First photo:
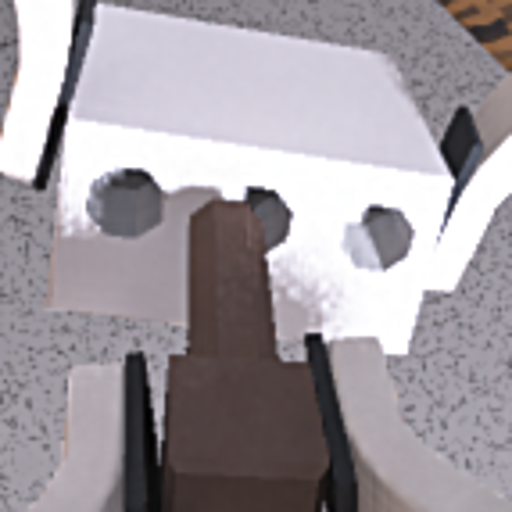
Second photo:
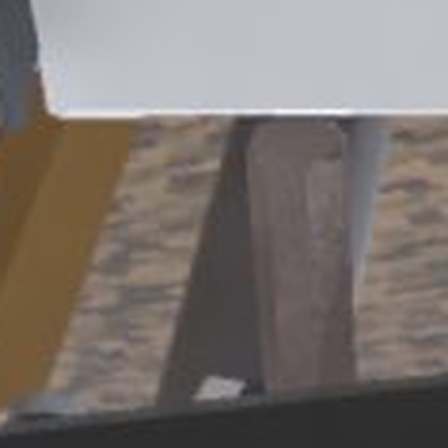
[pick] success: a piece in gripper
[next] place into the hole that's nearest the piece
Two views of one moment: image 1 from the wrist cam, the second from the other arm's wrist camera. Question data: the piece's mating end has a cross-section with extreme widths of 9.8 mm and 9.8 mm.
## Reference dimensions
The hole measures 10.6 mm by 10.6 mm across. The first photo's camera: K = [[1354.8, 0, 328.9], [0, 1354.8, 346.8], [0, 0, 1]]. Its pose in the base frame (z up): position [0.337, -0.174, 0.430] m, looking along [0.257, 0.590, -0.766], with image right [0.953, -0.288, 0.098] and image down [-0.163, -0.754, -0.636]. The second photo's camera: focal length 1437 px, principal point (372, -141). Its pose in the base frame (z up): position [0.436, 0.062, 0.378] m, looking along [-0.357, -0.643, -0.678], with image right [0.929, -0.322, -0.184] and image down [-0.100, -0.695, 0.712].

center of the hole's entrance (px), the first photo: (254, 221)
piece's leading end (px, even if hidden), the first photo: (225, 231)
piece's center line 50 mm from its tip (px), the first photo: (236, 441)
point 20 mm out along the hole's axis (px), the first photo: (265, 287)
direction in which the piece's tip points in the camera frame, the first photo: [-0.09, -0.50, 0.86]
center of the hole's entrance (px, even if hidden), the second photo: (339, 59)
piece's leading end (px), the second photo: (296, 138)
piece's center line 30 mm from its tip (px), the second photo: (309, 357)
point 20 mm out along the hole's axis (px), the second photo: (352, 217)
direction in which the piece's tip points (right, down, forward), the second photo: [-0.03, -0.90, -0.43]
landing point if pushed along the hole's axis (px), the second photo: (289, 69)
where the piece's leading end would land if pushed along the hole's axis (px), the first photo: (221, 205)
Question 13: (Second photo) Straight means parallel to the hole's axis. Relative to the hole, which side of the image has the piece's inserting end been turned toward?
Right
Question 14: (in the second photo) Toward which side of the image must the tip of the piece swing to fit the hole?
Left
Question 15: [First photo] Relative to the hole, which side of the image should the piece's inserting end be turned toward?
Left
